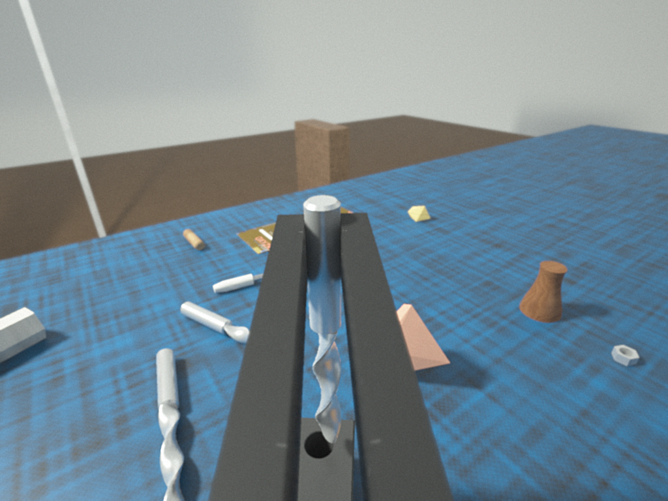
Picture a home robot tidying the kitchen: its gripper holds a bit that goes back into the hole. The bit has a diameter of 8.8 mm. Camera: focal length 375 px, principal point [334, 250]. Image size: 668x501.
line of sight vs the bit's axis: 36°

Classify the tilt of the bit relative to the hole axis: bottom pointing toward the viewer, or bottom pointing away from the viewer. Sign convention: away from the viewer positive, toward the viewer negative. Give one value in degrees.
0

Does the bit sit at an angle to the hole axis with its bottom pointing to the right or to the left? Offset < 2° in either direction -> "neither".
neither
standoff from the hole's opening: 8.0 mm
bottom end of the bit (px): [328, 432]
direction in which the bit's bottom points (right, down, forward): [0.01, 0.88, 0.47]

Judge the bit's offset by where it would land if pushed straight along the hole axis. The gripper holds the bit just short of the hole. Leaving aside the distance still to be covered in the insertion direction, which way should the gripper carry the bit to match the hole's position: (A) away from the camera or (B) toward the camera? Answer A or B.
A

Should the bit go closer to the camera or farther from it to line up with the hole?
Farther
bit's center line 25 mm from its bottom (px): [327, 380]
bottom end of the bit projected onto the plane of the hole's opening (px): [329, 447]
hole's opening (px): [319, 444]
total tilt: 0°
